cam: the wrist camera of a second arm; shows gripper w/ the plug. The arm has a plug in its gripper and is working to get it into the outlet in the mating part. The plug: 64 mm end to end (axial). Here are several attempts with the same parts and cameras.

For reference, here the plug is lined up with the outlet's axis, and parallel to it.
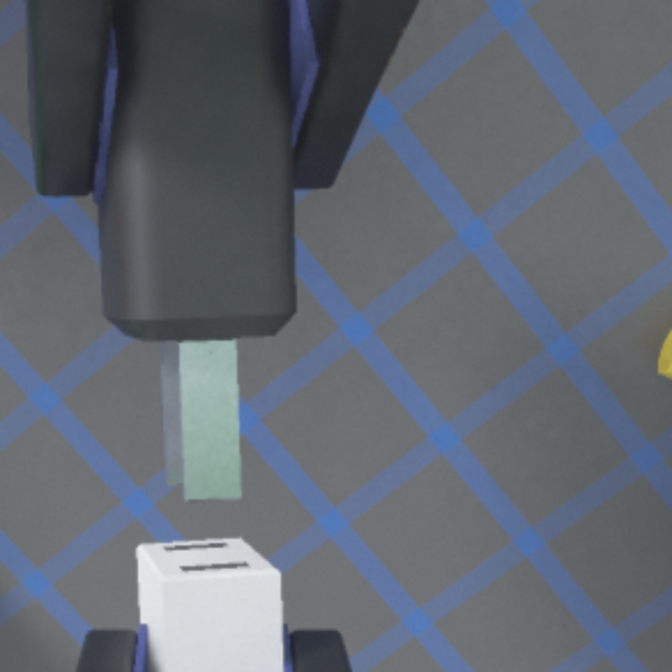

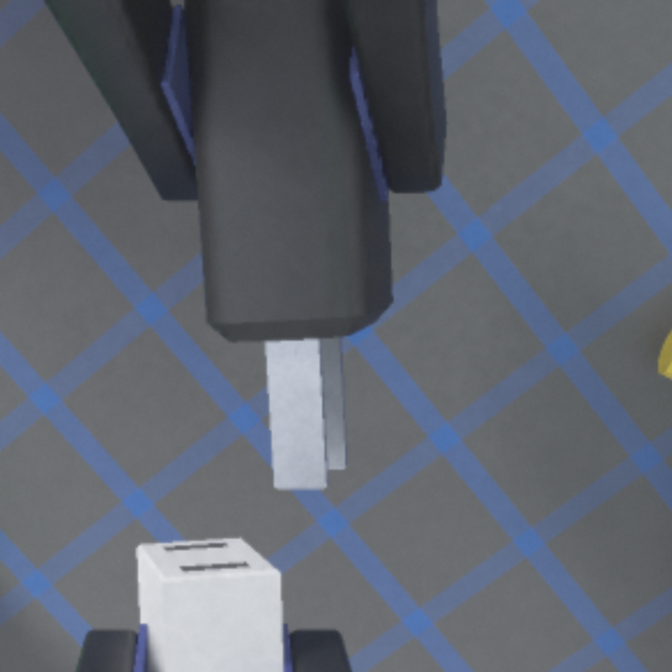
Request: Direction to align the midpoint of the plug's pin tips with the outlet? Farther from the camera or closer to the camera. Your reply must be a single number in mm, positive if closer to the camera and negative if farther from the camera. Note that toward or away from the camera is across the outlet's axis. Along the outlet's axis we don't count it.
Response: +12.7
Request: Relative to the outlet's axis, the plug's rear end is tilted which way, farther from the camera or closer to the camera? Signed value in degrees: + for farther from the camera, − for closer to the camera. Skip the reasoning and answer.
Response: -2
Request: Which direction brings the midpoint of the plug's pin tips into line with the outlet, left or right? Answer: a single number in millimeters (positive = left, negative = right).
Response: +13.1
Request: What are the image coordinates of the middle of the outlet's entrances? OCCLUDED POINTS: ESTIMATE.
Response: (204, 556)

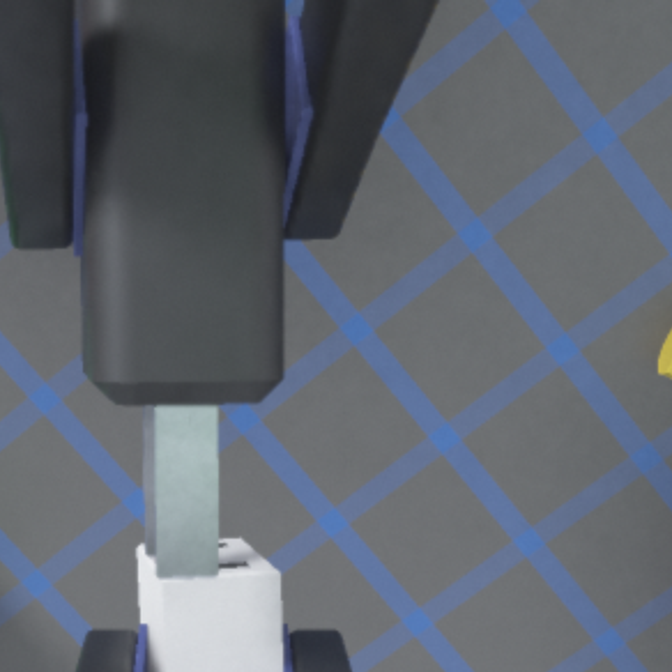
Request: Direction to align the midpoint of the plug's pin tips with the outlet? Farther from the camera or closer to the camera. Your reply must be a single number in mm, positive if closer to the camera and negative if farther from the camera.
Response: -15.1
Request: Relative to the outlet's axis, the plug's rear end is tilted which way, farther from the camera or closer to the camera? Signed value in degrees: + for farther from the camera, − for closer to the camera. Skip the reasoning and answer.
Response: +1
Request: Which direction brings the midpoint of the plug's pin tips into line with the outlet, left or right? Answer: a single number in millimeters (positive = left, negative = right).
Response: -2.8
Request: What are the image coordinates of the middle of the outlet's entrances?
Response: (204, 556)

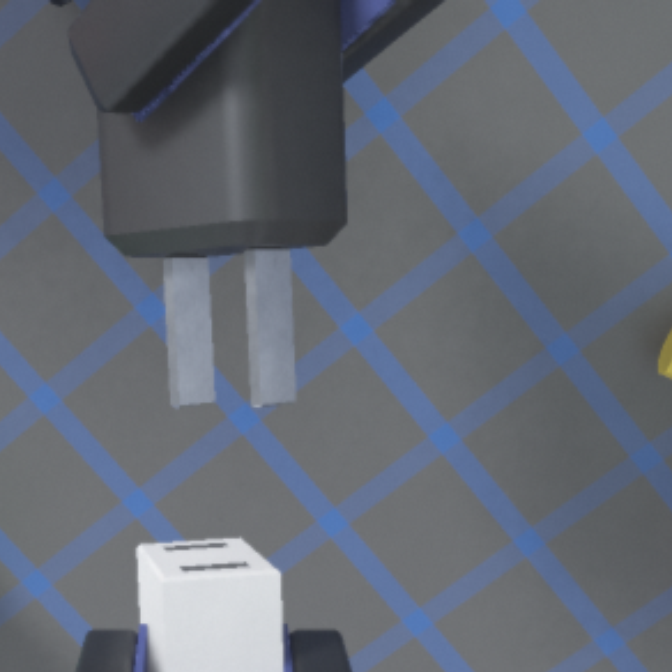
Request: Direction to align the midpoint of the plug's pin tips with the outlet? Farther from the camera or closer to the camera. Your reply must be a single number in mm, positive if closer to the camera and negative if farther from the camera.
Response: +6.1
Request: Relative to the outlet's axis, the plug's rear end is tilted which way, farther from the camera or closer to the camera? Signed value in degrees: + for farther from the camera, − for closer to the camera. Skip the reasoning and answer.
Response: +3
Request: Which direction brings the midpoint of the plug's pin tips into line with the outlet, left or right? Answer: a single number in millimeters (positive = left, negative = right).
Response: +3.9
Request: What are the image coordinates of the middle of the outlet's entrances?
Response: (204, 556)

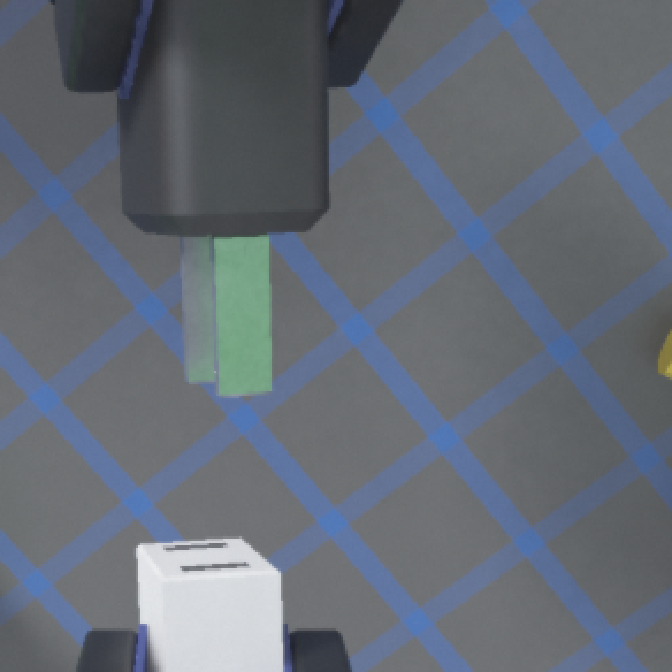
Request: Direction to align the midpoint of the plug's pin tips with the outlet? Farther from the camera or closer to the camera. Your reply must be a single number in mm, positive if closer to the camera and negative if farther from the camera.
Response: +5.9
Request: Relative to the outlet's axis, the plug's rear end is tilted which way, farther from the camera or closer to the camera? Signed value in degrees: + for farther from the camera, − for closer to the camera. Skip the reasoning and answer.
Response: -3
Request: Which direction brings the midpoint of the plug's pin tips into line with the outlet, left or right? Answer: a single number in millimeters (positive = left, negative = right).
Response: +3.3
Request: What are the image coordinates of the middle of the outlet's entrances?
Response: (204, 556)
